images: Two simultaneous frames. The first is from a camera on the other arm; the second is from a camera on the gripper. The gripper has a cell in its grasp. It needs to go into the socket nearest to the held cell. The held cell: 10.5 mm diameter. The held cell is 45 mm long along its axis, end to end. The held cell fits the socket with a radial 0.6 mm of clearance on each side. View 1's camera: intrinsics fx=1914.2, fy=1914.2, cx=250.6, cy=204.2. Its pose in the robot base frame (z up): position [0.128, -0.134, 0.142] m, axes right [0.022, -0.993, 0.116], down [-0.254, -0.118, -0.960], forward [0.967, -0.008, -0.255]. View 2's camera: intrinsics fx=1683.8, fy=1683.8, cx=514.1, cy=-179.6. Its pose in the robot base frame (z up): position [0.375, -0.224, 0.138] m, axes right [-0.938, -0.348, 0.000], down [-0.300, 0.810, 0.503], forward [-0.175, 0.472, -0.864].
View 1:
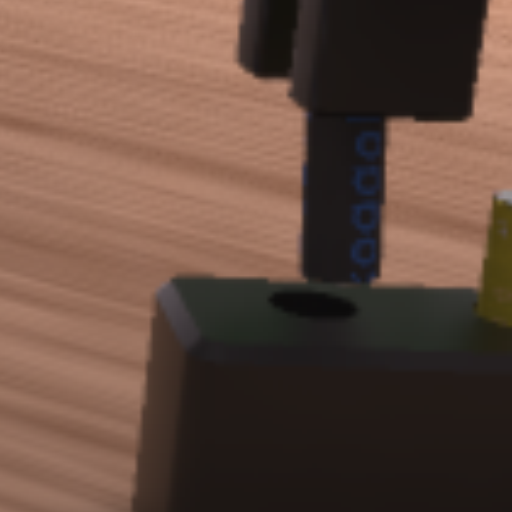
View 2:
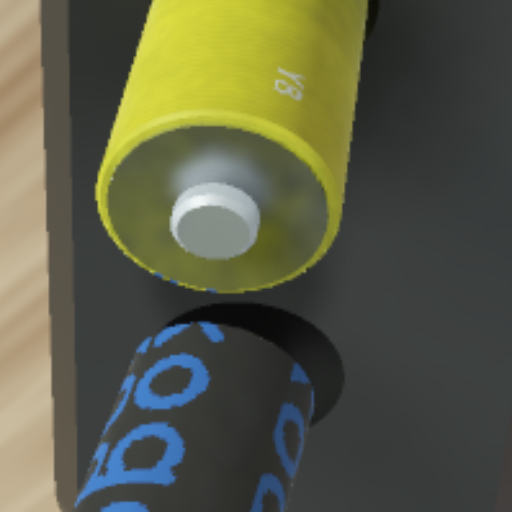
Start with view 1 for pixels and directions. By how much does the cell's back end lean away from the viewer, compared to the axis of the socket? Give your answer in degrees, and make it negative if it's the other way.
5.9

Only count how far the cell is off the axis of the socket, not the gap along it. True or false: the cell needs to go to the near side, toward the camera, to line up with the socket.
True

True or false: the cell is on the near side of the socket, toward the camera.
False

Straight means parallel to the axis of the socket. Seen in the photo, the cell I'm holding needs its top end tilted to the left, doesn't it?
No

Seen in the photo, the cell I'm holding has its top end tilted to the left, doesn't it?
Yes

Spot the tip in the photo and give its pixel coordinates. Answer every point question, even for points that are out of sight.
(340, 277)

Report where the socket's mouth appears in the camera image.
(313, 304)

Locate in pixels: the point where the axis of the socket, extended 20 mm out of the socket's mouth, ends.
(333, 154)

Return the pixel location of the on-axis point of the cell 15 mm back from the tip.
(344, 162)

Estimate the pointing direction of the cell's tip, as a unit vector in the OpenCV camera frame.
[-0.03, 0.99, 0.15]

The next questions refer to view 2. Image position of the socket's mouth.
(245, 373)

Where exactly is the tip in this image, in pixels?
(224, 381)

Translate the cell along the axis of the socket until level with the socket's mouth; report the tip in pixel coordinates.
(233, 332)

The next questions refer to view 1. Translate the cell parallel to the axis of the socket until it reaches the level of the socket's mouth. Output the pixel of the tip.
(336, 303)

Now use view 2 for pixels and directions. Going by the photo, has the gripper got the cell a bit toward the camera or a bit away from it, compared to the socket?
A bit toward the camera, 3.2 mm.

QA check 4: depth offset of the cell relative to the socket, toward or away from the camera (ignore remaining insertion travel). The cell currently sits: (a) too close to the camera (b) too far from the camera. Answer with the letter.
a
